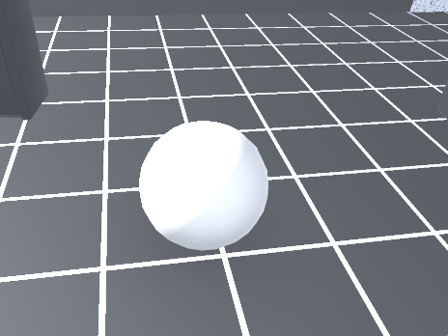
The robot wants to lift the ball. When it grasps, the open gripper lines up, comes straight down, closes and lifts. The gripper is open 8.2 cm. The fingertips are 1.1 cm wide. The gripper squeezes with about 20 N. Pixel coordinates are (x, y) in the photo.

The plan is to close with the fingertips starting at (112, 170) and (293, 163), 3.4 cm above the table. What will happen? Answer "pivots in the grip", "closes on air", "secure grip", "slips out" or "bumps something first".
secure grip
